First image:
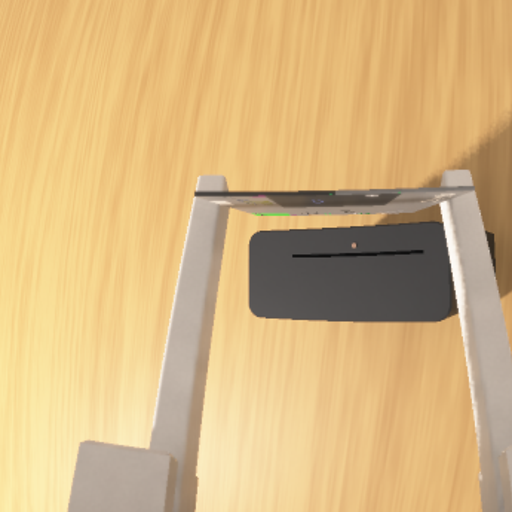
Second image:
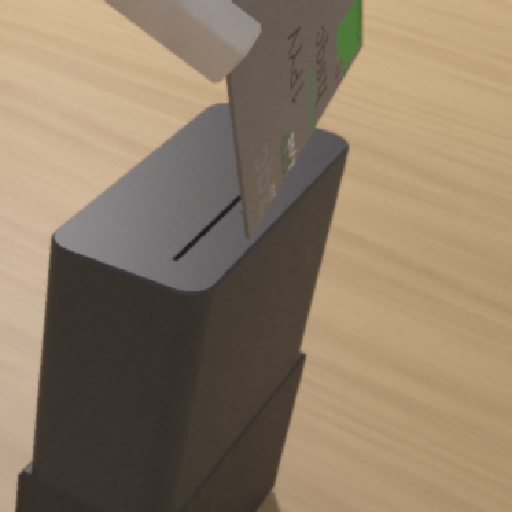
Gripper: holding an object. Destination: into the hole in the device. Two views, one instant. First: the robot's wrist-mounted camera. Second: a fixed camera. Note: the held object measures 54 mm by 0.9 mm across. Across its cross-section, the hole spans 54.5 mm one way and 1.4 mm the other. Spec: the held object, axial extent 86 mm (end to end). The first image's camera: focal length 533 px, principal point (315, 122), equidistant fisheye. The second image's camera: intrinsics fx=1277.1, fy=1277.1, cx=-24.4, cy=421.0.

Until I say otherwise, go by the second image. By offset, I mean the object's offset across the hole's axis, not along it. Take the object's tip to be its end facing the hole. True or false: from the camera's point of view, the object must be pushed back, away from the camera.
True
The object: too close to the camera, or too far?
Too close
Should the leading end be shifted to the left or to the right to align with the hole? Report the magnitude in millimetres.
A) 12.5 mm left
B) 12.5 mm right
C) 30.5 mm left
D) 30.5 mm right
A
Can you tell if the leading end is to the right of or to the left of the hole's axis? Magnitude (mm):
right, 12.5 mm
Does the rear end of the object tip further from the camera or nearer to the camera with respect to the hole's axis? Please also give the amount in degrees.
nearer, 23°
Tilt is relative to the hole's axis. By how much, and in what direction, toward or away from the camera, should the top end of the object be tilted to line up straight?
23° away from the camera
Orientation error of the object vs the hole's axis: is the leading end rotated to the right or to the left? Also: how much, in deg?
right, 11°
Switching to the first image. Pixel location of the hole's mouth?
(354, 254)
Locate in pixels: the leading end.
(335, 213)
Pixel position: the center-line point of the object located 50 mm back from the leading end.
(334, 204)
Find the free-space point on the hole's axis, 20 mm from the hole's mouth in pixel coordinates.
(332, 253)
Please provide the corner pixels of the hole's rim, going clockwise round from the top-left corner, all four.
(294, 254), (420, 249), (421, 253), (294, 257)
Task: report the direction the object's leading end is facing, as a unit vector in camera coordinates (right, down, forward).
[0.04, 0.21, 0.98]
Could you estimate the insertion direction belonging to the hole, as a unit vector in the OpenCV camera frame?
[0.46, 0.24, 0.86]
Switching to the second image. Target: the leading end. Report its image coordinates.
(306, 139)
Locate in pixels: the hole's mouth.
(230, 206)
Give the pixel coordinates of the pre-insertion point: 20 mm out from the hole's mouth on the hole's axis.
(246, 121)
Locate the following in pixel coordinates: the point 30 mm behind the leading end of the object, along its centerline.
(300, 24)
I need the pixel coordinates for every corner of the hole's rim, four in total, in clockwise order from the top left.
(173, 257), (275, 160), (280, 161), (179, 259)
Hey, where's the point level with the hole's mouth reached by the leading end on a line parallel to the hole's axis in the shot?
(286, 229)
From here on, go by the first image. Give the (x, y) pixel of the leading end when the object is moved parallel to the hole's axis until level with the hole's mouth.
(358, 218)
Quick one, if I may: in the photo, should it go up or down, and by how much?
Down, 13.8 mm
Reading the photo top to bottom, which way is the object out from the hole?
Toward the top
